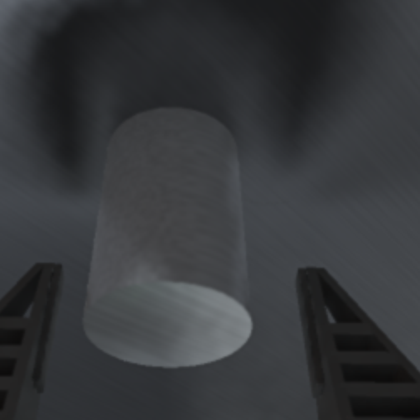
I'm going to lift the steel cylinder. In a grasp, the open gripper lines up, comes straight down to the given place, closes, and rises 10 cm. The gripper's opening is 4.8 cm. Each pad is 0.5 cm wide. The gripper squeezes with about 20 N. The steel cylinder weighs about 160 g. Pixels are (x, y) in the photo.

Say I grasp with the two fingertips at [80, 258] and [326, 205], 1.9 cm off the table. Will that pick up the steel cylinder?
Yes.
